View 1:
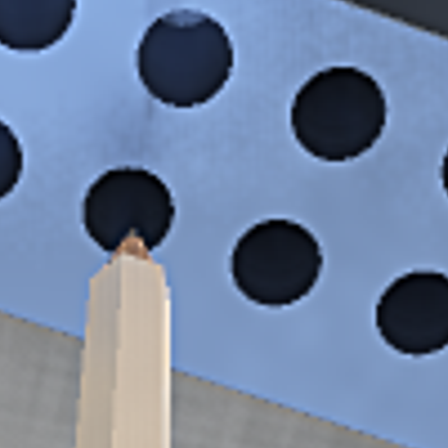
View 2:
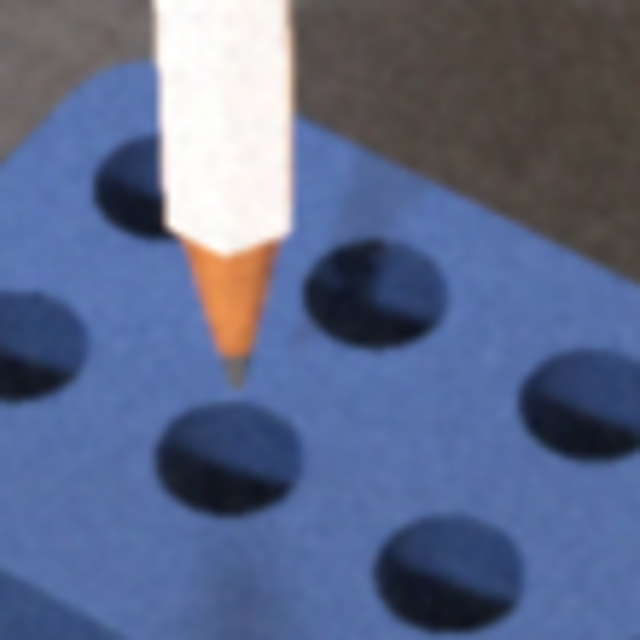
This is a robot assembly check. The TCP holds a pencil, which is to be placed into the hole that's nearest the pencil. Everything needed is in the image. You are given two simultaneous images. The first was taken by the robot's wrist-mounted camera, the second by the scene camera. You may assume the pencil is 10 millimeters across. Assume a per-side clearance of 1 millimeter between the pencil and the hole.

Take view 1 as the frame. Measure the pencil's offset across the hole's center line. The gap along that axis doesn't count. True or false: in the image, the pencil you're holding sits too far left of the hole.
False
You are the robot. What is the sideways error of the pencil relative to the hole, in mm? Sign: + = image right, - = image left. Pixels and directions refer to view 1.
+0.7 mm
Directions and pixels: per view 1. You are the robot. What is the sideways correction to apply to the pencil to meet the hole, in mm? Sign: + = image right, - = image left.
-0.7 mm
